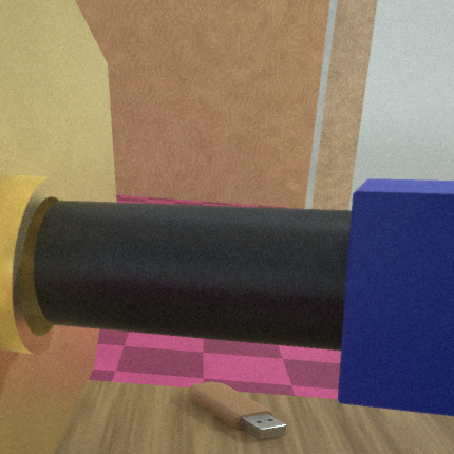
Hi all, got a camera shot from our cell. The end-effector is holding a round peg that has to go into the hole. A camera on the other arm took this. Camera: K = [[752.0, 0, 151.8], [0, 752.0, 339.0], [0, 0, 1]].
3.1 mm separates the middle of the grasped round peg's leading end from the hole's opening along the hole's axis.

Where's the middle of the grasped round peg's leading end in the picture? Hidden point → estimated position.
(62, 263)
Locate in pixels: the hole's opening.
(47, 267)
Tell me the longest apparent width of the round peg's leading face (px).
125 px
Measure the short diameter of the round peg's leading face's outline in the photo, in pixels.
53 px
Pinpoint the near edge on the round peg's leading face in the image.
(33, 260)
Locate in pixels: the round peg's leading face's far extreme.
(86, 266)
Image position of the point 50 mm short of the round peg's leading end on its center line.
(306, 278)
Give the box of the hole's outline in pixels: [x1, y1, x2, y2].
[20, 196, 71, 335]
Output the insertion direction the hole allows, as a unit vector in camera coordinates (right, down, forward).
[-0.97, -0.13, 0.21]
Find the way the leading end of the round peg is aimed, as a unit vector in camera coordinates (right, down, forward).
[-0.95, -0.09, 0.30]
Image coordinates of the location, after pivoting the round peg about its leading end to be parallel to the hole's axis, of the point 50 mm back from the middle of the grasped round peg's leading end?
(307, 290)
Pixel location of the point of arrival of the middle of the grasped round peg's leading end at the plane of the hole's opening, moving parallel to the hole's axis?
(48, 261)
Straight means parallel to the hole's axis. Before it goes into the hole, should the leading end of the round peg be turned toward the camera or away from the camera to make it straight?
toward
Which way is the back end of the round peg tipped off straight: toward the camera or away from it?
The back end is tipped toward the camera.
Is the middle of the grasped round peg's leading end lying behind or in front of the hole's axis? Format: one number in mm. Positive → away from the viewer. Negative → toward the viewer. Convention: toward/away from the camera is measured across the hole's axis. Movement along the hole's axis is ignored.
0.0
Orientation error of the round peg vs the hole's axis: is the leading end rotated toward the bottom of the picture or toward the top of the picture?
Down
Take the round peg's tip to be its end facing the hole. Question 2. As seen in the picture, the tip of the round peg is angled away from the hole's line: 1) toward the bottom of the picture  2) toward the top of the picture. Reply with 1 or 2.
1
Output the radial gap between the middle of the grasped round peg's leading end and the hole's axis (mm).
1.1 mm
